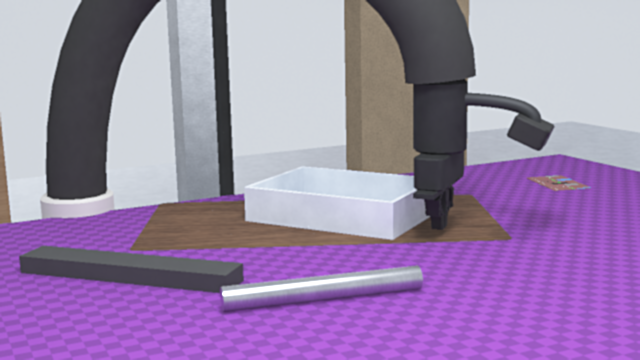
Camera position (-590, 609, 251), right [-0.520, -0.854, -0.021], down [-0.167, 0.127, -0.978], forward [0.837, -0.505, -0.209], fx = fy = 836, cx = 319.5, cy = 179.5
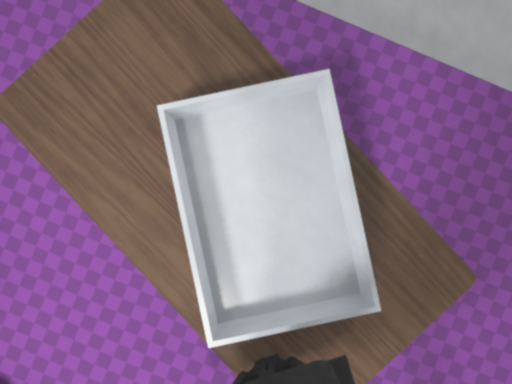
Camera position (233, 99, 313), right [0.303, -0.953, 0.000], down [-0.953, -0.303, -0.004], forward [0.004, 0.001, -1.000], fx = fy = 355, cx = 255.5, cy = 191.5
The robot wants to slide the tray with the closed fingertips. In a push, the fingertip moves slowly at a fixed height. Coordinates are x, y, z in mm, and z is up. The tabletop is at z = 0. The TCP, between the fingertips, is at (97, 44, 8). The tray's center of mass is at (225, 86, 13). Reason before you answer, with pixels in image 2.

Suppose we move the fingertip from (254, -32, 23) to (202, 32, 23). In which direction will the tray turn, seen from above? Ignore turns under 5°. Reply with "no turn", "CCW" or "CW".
Center of mass: (267, 206)
Path: (416, 218) to (322, 254)
Looking along the push, its line passes 52 mm left of the center of mass.
Pushing on the left turns it clockwise.
Answer: CW
